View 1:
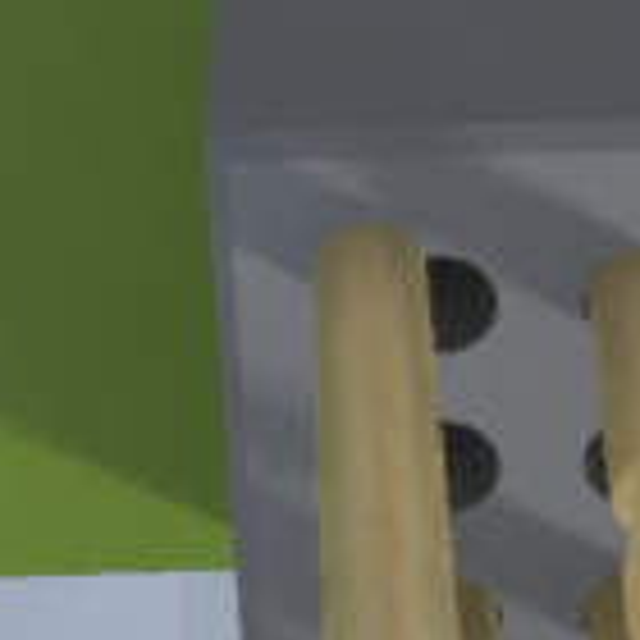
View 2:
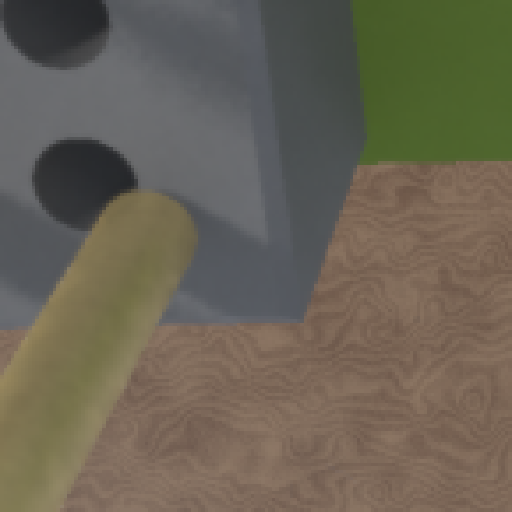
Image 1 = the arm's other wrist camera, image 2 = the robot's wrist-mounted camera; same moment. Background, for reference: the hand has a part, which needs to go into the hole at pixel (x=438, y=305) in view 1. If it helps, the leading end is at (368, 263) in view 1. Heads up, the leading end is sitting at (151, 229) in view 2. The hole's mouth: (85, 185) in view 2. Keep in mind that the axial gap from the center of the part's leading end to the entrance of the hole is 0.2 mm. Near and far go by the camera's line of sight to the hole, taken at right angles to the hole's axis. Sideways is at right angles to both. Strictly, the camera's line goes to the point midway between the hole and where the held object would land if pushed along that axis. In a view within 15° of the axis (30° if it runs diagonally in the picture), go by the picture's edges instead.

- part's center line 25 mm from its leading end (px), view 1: (390, 622)
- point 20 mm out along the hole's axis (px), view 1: (450, 586)
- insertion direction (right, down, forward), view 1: [-0.02, -0.48, 0.88]
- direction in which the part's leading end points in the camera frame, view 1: [-0.05, -0.48, 0.88]
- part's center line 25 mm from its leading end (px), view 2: (14, 467)
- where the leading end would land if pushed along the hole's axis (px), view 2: (152, 227)
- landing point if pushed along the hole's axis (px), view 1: (368, 261)
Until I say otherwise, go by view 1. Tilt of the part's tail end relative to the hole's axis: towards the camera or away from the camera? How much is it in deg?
0°
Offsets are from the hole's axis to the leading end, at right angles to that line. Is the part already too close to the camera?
Yes
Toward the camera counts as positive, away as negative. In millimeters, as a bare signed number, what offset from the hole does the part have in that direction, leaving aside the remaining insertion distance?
2.7
